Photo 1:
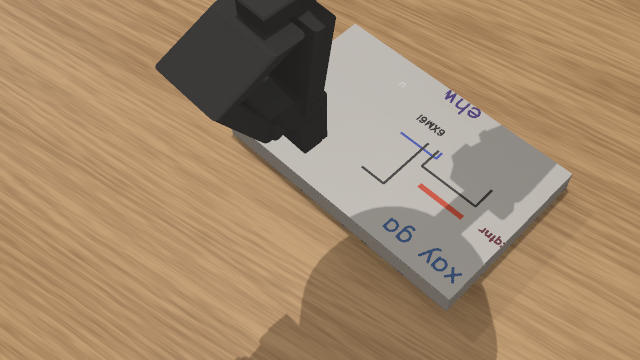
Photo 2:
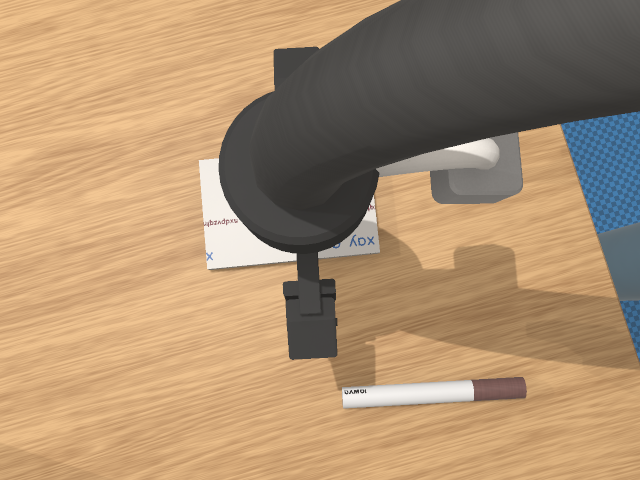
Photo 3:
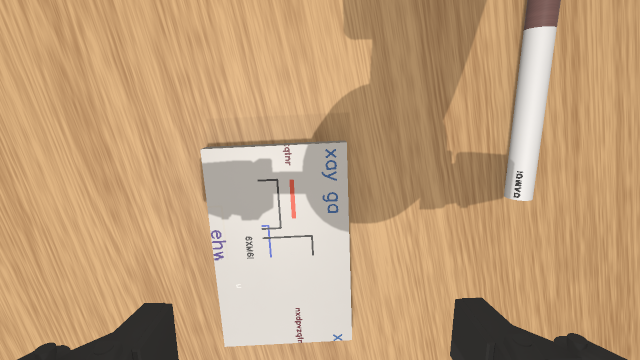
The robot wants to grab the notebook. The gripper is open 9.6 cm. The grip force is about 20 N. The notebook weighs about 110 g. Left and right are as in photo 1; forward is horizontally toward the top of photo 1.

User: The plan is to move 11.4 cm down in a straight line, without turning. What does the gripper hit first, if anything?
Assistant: The notebook
